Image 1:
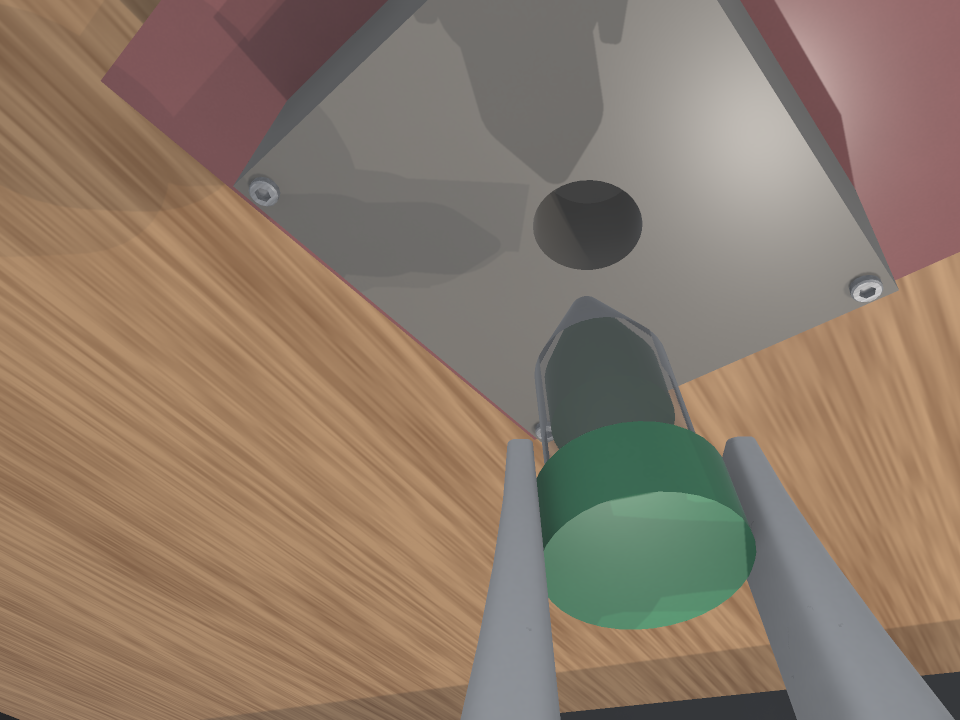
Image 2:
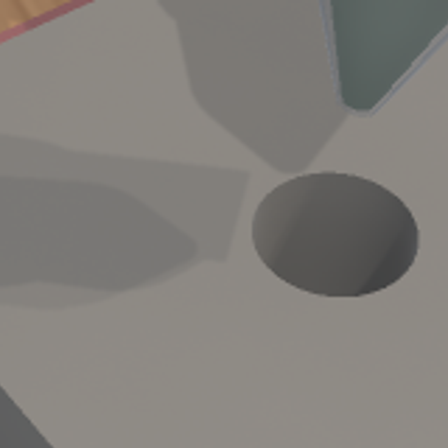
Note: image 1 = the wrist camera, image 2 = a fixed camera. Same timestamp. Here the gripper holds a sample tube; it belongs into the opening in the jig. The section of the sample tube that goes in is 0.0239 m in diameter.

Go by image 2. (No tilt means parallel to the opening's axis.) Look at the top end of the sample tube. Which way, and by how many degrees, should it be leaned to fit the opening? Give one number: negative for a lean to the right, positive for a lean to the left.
+7°
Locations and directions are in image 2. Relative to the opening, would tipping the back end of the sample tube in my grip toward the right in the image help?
No
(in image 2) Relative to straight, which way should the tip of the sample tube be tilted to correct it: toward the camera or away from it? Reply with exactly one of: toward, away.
away
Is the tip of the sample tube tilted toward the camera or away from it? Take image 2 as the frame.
toward
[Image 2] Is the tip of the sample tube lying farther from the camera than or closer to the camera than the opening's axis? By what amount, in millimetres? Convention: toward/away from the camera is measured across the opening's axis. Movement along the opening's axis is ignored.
closer, 0.4 mm
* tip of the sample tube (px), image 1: (585, 308)
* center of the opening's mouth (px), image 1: (587, 227)
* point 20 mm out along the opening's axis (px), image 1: (585, 283)
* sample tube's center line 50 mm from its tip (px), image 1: (628, 489)
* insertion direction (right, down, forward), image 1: [0.11, -0.71, 0.69]
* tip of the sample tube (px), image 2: (357, 103)
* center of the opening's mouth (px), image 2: (335, 234)
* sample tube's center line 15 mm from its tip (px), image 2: (384, 17)
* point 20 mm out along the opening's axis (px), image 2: (350, 138)
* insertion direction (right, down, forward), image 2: [-0.02, 0.56, 0.83]
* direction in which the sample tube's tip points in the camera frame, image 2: [-0.17, 0.66, 0.73]
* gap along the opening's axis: 27.4 mm
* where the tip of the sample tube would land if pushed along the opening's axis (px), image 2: (335, 236)
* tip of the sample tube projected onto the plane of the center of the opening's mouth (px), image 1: (587, 228)
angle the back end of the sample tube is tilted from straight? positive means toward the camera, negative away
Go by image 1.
+9°
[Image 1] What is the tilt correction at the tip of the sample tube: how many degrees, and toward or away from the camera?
9° toward the camera
